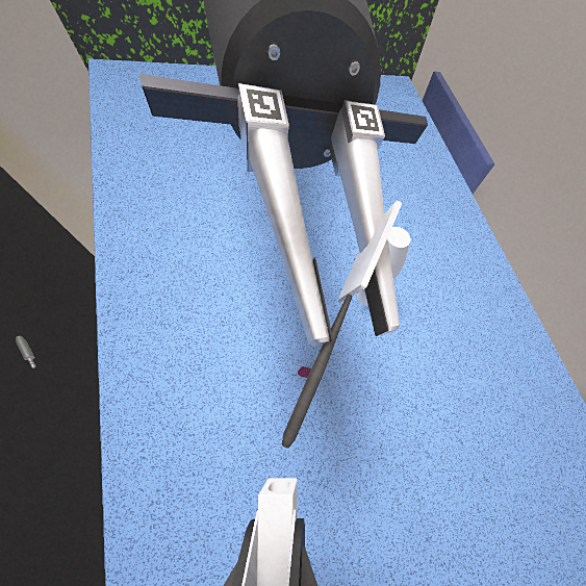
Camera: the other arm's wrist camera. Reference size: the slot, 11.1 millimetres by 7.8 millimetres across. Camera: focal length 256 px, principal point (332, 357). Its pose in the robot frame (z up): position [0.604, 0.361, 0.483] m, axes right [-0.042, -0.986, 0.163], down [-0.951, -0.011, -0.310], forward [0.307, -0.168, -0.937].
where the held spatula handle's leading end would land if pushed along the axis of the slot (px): (284, 480)
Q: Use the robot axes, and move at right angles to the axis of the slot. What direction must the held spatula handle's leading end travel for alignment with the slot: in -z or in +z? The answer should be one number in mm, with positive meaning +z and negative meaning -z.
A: 4.6
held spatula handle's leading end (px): (285, 445)
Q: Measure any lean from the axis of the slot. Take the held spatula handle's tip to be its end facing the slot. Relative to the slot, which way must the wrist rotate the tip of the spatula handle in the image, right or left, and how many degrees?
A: Right, 23 degrees
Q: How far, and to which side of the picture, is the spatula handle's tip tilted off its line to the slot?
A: 23° to the left
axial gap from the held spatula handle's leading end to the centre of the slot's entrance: 14.0 mm
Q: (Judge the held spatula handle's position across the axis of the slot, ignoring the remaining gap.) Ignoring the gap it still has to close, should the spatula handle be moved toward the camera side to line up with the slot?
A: Yes
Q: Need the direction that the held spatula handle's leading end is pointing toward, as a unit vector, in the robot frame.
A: [-0.89, 0.39, -0.24]
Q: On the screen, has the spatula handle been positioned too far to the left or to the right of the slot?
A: It has been positioned too far to the right.
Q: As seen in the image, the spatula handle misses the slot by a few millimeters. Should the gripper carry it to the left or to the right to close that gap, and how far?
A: To the left, 2.2 mm
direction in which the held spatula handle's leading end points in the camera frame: [-0.39, 0.91, -0.11]
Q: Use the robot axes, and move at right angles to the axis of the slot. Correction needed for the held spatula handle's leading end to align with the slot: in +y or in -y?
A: +y
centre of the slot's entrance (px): (279, 485)
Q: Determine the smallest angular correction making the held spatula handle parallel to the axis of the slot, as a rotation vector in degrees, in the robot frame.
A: [-5, 2, 22]
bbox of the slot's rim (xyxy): [268, 480, 289, 491]
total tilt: 23 deg
